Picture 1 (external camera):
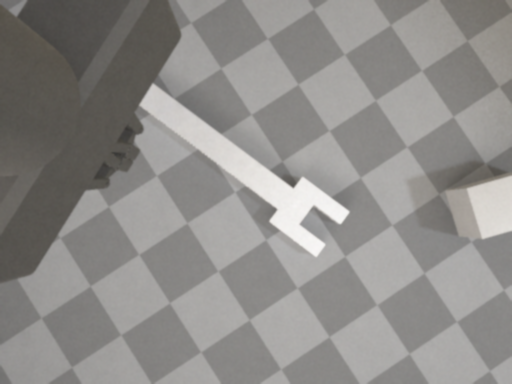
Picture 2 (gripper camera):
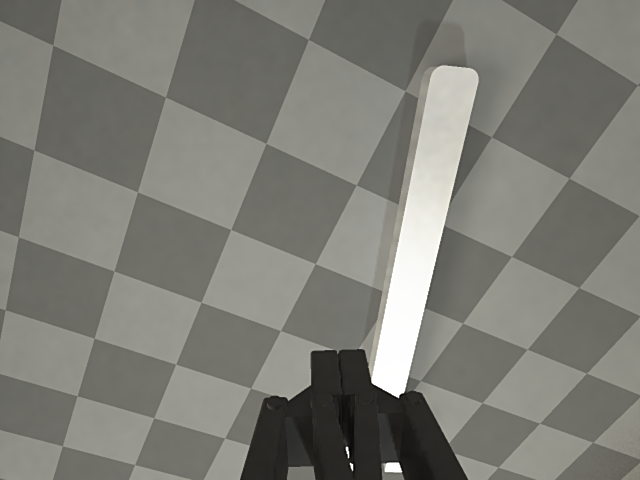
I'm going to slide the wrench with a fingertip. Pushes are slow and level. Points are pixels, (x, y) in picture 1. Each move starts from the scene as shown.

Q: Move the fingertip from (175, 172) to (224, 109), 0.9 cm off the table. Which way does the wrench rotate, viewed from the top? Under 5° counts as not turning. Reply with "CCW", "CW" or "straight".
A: CW

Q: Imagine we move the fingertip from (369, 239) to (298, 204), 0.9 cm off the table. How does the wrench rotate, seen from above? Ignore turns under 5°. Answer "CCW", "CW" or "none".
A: none

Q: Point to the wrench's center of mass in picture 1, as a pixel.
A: (223, 152)
